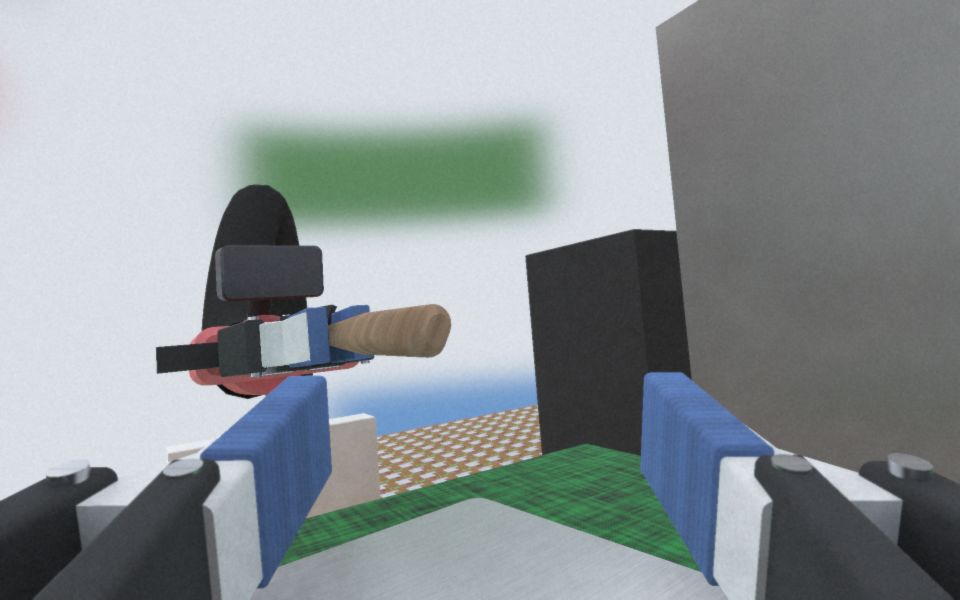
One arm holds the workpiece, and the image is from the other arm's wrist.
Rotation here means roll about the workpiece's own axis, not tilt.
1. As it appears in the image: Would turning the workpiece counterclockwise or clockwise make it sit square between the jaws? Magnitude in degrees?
27 degrees counterclockwise
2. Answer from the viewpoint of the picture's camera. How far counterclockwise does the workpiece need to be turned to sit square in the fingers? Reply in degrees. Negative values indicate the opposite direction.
27
